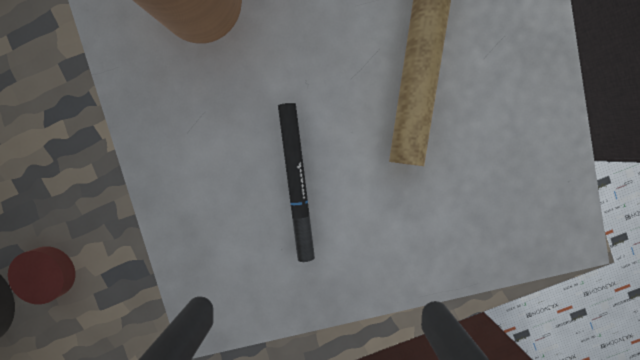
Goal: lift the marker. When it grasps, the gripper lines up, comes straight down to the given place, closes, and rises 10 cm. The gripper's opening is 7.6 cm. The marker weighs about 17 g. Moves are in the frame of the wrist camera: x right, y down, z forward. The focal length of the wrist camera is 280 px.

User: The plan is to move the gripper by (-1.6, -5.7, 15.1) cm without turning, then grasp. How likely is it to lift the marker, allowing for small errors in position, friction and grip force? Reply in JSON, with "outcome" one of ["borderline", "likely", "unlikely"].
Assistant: {"outcome": "likely"}

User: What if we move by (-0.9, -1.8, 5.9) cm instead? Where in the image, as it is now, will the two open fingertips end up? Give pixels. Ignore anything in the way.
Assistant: (237, 233) and (368, 236)

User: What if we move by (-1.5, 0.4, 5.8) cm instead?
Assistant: (226, 272) and (358, 274)

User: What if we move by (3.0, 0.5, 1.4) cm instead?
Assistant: (299, 308) and (479, 312)

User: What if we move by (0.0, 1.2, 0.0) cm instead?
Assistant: (215, 343) and (419, 348)

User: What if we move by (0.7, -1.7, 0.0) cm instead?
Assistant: (233, 266) and (437, 270)

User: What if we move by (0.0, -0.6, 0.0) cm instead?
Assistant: (215, 296) and (419, 300)

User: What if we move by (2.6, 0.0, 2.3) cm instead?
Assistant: (291, 287) and (458, 291)
